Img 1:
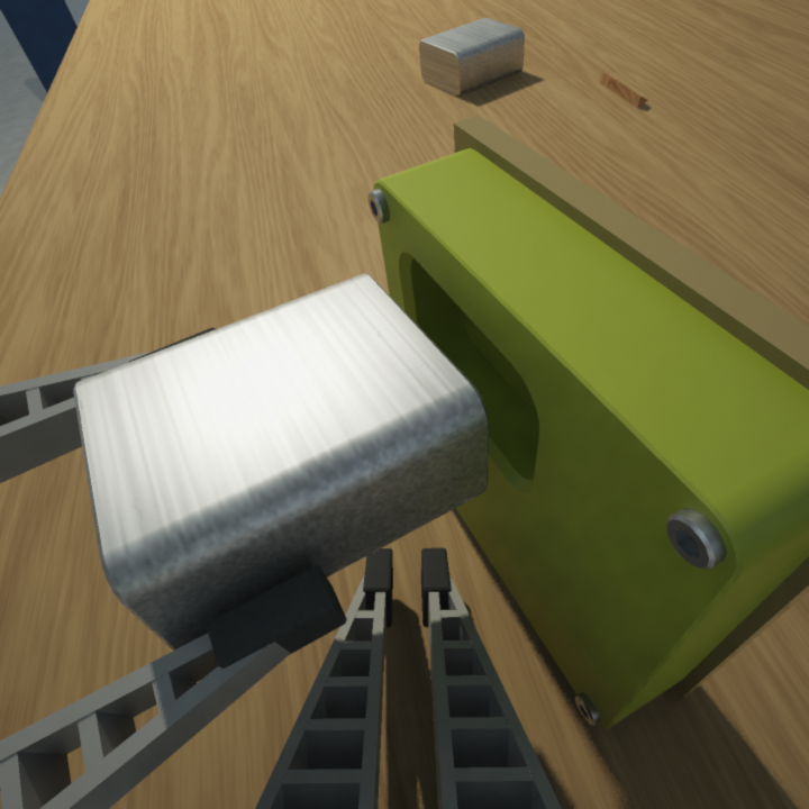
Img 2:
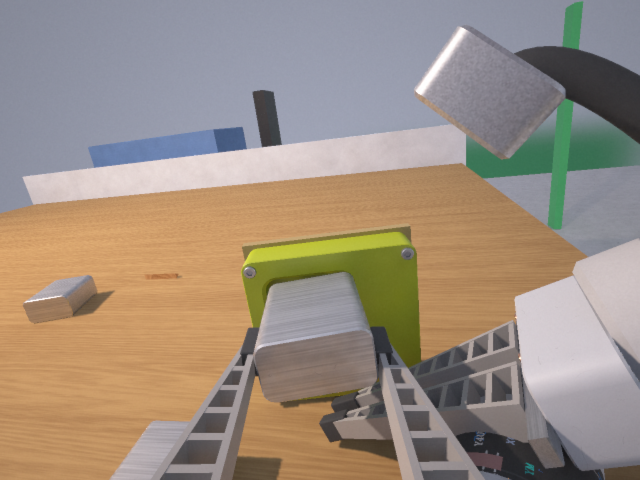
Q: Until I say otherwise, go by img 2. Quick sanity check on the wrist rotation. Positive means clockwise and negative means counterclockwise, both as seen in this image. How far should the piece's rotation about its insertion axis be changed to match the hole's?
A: 2.5°
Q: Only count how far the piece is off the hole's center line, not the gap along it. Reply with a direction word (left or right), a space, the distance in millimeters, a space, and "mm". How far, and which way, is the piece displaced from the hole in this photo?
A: right 1.8 mm
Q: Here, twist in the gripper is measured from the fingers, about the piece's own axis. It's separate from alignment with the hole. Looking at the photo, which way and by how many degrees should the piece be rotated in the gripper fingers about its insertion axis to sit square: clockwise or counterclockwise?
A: clockwise, 9.8°
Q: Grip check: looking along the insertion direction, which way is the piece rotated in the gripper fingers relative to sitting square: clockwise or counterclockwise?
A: Counterclockwise
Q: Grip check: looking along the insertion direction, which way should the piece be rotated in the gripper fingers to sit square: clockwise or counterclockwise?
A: Clockwise
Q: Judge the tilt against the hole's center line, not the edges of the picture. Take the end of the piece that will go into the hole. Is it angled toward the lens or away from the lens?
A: Away from the lens
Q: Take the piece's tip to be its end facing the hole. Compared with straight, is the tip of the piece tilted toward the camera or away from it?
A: The tip is tilted 2.4° away from the camera.
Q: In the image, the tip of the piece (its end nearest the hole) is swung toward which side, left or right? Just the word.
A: left
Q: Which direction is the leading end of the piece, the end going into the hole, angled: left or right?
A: left
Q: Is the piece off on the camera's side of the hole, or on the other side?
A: the camera's side
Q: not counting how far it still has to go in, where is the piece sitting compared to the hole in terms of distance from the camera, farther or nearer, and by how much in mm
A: nearer, 6.2 mm
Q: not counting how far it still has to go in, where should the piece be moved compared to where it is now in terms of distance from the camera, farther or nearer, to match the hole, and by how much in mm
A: farther, 6.2 mm
